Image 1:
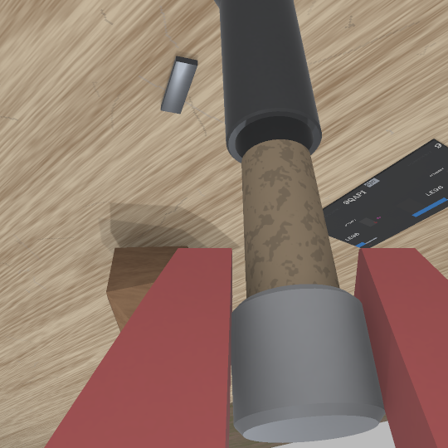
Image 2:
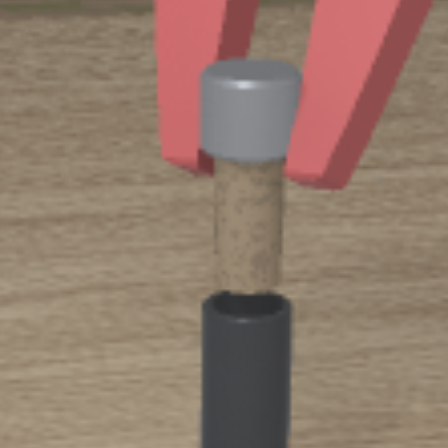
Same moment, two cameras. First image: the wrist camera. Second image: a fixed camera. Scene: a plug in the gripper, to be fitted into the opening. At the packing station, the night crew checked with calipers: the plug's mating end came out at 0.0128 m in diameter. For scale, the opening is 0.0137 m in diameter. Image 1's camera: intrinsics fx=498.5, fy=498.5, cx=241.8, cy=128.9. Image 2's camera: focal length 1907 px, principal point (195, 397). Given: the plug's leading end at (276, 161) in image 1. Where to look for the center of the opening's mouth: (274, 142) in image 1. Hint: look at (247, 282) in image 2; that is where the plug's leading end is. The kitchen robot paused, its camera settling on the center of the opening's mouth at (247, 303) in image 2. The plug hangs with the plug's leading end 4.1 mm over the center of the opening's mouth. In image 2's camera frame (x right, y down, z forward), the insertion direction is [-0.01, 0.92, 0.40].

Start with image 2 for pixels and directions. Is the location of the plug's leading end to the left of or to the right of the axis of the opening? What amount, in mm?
0 mm
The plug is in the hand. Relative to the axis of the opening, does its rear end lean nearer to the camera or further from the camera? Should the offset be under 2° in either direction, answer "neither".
neither
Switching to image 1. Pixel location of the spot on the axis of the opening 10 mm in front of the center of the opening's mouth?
(280, 190)
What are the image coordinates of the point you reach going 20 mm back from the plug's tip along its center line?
(290, 273)
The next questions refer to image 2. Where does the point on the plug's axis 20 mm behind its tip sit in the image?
(249, 177)
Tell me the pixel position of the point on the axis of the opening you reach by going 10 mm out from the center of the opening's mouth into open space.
(248, 251)
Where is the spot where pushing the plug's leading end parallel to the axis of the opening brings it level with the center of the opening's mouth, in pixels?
(247, 303)
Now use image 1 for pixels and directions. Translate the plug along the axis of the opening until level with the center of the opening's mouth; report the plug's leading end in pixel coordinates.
(273, 142)
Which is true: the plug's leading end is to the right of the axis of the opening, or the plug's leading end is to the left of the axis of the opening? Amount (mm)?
0 mm
